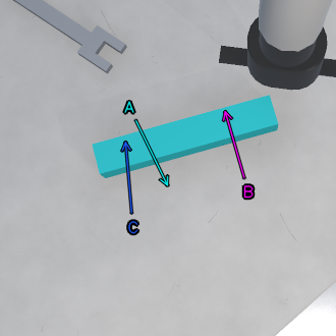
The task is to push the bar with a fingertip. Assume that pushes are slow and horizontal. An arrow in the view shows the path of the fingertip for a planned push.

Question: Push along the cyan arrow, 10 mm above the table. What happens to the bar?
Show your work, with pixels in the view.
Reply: The push goes from (135, 120) to (167, 185).
In the view, it goes mostly down.
The center of mass is at (186, 137).
The push's line passes left of the center of mass.
Pushing down, left of the center of mass, turns it counterclockwise.
Answer: It slides, and turns counterclockwise by about 40° (seen from above).
